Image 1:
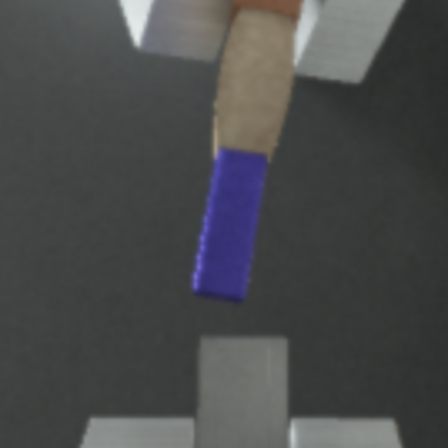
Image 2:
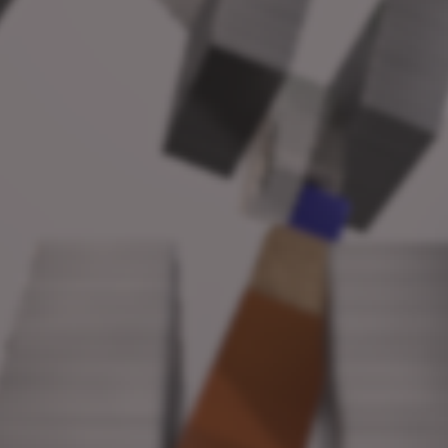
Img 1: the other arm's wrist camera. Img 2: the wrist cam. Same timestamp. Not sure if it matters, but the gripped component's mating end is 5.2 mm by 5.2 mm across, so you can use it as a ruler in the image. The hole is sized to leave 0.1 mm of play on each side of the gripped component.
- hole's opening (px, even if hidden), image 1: (243, 343)
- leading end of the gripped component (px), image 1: (218, 296)
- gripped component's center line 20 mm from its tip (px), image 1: (249, 113)
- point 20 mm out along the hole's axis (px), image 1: (245, 161)
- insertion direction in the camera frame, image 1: [0.00, 0.93, -0.36]
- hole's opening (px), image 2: (289, 197)
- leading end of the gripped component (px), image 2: (318, 215)
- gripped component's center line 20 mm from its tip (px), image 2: (292, 293)
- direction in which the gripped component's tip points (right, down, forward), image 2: [0.15, -0.08, 0.99]
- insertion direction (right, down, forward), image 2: [0.05, -0.22, 0.97]
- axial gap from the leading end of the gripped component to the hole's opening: 4.5 mm
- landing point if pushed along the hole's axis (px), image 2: (318, 194)
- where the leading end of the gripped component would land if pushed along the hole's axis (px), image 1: (217, 340)
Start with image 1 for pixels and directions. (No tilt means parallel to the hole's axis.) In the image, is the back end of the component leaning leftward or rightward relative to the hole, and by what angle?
Rightward, 8°
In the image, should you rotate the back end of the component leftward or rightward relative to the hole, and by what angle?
Leftward, 8°
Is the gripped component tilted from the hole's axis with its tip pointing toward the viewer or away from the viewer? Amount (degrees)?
5° away
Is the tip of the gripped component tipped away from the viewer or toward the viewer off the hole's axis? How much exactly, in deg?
5° away
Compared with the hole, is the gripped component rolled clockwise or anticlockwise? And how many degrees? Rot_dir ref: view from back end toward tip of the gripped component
4° anticlockwise
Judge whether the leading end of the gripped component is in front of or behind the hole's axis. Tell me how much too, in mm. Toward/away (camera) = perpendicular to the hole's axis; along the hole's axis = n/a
1.4 mm in front
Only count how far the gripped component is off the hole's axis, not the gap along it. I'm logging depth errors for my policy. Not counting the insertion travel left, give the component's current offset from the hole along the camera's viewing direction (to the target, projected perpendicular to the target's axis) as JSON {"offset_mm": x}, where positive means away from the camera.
{"offset_mm": -1.4}
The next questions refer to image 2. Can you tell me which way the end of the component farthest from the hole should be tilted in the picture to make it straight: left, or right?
Right
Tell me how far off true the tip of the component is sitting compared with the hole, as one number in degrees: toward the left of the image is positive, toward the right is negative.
-6°
